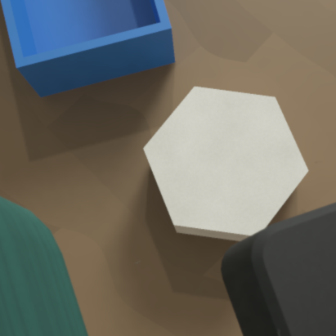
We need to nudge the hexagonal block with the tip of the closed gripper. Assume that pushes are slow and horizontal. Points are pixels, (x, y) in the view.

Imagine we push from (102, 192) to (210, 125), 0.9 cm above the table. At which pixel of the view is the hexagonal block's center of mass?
(224, 167)

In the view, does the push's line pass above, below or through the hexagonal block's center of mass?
Above it

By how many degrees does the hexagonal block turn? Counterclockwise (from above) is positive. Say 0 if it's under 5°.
-36
